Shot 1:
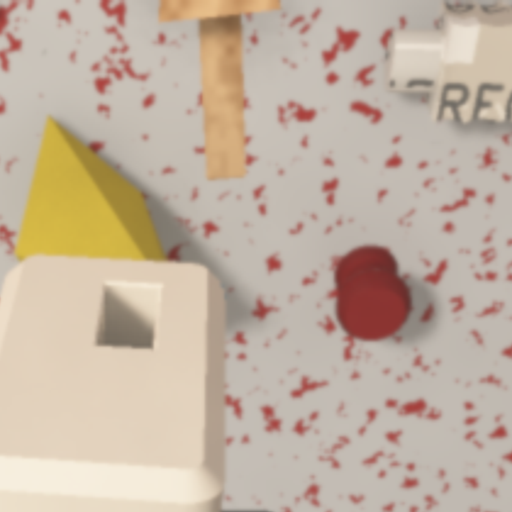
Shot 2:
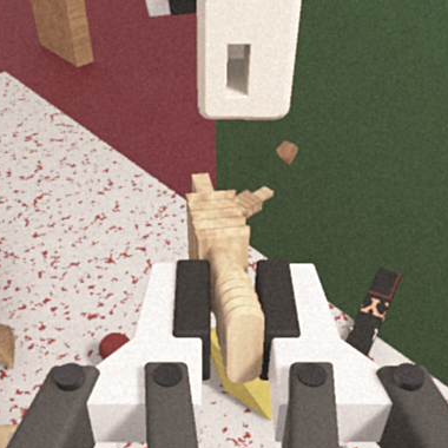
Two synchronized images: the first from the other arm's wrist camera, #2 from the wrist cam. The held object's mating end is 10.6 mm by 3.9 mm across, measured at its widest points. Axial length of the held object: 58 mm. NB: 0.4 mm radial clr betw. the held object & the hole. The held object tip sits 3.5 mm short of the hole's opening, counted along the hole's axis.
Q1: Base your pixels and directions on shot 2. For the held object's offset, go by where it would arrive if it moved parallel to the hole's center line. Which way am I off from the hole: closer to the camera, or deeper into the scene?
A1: Deeper into the scene.
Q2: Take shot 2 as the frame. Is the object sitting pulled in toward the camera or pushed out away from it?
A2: Pushed out away from the camera, 29.2 mm.
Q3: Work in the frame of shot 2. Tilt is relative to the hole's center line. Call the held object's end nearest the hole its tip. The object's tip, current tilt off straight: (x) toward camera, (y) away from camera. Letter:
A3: y
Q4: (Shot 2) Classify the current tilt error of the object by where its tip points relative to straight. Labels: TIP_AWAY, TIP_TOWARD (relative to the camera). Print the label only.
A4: TIP_AWAY
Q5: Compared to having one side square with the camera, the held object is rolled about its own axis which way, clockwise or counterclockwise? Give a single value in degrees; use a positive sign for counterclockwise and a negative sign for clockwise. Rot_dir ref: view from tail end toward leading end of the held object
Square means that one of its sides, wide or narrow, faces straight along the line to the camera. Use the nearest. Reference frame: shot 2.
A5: -13.0
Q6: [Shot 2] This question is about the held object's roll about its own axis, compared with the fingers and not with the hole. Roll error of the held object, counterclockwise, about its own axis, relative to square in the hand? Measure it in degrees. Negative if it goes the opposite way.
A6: 1.2
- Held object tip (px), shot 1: [226, 152]
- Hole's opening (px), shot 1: [129, 313]
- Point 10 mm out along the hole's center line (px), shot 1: [135, 204]
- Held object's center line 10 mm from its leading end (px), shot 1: [222, 57]
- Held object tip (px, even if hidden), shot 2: [200, 192]
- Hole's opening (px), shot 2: [237, 71]
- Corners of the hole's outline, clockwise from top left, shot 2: [227, 44], [250, 45], [247, 96], [225, 96]
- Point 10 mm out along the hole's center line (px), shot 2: [239, 94]
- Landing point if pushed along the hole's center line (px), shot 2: [200, 184]
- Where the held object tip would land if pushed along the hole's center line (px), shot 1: [222, 185]
